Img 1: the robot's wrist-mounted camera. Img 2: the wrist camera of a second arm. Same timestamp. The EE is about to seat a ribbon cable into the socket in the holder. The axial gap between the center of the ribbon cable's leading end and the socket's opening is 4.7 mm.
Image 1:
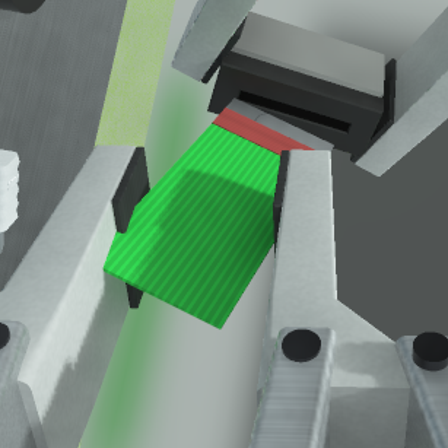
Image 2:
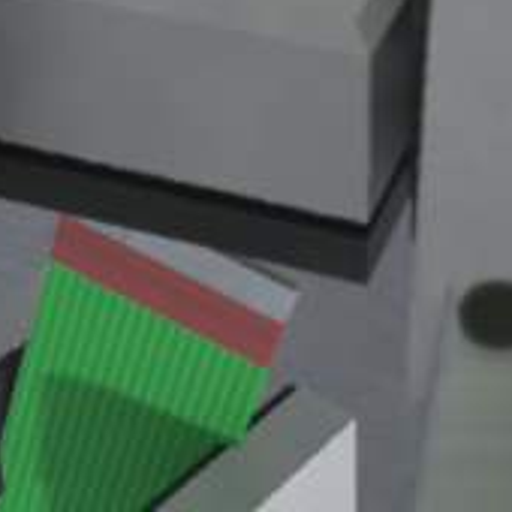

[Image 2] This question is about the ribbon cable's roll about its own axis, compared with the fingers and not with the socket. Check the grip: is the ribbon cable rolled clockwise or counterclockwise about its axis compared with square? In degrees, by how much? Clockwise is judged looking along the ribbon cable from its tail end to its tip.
17° clockwise
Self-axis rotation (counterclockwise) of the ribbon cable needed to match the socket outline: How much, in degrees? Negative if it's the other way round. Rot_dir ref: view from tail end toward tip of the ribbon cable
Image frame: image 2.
-1
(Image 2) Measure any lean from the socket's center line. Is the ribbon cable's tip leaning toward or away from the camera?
It's leaning toward the camera.
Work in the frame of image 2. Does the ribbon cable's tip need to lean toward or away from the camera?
It needs to lean away from the camera.
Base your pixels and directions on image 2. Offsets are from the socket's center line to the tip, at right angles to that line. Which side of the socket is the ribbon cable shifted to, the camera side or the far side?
The far side, 0.8 mm.
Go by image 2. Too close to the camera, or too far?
Too far.
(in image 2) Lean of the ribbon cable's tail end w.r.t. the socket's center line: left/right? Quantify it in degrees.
15° left
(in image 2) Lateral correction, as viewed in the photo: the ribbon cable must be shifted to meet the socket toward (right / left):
Right
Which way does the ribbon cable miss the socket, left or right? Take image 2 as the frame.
left
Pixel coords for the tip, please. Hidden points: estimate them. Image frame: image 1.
(283,123)
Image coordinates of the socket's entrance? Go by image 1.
(294,112)
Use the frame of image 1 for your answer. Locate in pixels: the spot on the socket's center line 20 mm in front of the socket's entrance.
(283,177)
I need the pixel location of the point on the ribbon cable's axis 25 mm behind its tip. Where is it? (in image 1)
(229,194)
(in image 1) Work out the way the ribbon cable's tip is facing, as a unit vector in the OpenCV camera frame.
[0.29, -0.48, 0.83]
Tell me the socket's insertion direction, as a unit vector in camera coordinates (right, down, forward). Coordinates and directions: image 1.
[0.04, -0.60, 0.80]
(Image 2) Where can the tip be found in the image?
(184,231)
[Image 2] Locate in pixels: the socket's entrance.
(202,192)
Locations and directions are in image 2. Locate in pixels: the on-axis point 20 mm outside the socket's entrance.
(210,366)
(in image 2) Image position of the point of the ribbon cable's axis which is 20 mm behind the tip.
(136,382)
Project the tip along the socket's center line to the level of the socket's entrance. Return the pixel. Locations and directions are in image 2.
(182,188)
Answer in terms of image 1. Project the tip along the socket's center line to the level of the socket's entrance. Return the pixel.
(286,109)
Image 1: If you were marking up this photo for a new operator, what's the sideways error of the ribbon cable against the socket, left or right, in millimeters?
Left, 1.8 mm
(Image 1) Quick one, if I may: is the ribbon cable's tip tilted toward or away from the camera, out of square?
Away
